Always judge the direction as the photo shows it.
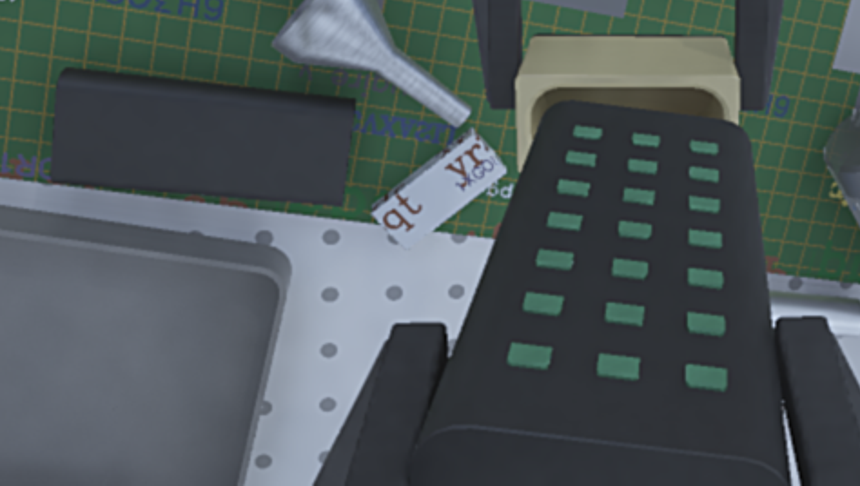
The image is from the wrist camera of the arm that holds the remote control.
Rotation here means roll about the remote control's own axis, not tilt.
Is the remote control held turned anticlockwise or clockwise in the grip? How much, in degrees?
6° clockwise
